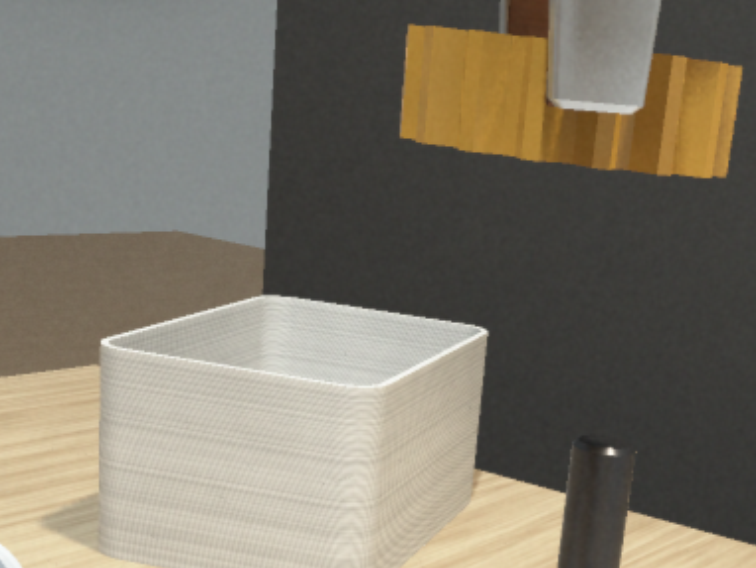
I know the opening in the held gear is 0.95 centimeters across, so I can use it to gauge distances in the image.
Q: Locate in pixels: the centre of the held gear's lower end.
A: [563, 155]

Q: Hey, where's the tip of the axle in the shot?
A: [604, 441]

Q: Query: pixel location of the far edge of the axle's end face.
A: [604, 435]

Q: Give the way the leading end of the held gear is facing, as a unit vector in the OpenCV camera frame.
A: [-0.12, 0.94, 0.32]

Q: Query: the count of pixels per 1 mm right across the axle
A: 7.1

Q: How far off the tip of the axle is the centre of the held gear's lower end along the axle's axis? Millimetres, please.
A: 38 mm

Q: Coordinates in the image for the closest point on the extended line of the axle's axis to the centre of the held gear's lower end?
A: [640, 164]

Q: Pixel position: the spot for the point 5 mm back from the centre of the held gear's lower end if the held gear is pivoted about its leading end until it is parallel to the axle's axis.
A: [568, 115]

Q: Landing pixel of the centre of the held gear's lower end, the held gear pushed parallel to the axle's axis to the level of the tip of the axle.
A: [531, 436]

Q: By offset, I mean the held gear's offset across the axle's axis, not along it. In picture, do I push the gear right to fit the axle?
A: Yes

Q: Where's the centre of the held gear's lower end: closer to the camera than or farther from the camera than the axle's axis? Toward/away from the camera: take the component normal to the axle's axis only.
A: Closer

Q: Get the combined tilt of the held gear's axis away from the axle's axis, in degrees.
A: 0
